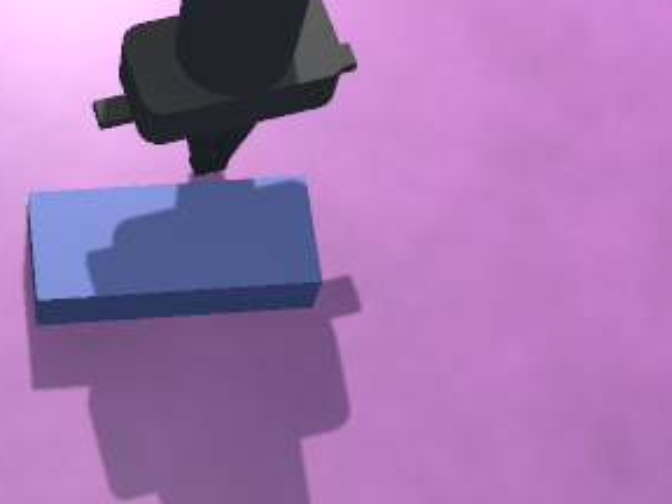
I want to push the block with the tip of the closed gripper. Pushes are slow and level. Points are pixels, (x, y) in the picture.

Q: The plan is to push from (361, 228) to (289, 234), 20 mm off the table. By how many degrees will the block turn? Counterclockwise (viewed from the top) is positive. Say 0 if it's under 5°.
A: 0
